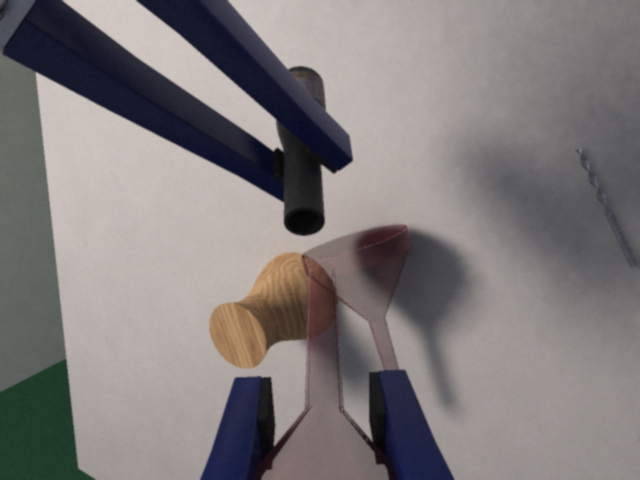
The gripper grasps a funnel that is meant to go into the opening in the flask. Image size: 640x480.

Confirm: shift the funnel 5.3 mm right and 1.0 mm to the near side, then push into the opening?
Not yet. That move goes the wrong way. Swing the funnel's tail end 3.3° to the far side, pivoting on its leading end. Move the funnel 5.3 mm left and 1.0 mm to the near side. Then guide it straight in.
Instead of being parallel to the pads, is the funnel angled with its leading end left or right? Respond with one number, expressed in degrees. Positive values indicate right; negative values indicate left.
1.8
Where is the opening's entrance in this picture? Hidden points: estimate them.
(304, 222)
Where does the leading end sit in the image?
(322, 270)
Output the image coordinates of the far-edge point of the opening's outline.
(304, 233)
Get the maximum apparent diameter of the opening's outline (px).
33 px
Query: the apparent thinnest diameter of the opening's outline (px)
23 px
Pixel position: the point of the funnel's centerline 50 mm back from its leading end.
(324, 416)
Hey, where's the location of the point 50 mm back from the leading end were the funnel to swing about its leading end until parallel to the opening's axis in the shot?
(330, 420)
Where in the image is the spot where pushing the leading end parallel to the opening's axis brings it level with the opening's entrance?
(319, 223)
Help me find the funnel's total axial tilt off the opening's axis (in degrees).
3.8°
